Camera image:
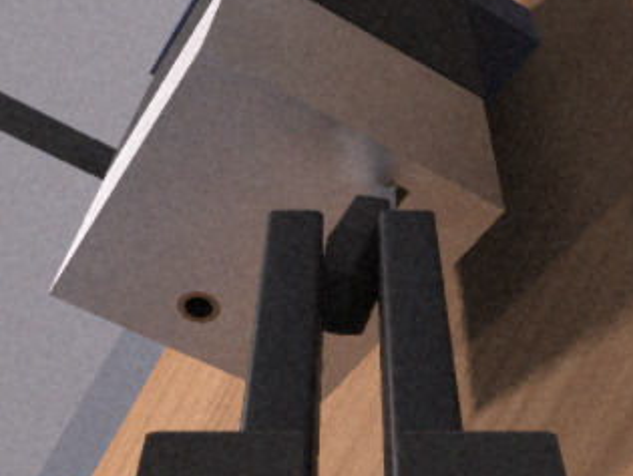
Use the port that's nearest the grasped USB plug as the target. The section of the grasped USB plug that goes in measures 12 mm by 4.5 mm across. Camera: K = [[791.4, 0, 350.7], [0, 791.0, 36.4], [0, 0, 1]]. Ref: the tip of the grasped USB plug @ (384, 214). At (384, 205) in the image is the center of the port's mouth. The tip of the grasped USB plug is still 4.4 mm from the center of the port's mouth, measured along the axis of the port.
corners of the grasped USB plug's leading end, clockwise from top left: (375, 185), (396, 188), (393, 243), (372, 240)
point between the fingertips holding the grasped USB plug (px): (351, 254)
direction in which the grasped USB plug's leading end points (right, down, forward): [0.25, -0.17, 0.95]
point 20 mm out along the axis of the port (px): (384, 275)
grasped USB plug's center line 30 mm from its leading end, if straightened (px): (384, 331)
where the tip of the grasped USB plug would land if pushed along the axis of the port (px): (384, 200)
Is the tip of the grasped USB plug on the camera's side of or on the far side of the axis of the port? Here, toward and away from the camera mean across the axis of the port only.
camera's side
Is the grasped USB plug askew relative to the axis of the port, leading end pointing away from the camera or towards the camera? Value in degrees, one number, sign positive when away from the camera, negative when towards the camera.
+18
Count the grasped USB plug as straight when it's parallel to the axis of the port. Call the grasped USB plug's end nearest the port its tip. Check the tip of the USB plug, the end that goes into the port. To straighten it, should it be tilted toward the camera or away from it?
Toward the camera
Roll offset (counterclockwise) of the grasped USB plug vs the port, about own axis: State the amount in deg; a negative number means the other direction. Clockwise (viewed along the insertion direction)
+32
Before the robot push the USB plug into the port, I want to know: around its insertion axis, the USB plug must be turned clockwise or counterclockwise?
Clockwise
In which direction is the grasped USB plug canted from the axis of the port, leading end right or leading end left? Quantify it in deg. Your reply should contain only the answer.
right, 12°
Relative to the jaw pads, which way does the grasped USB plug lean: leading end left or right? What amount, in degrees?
right, 14°
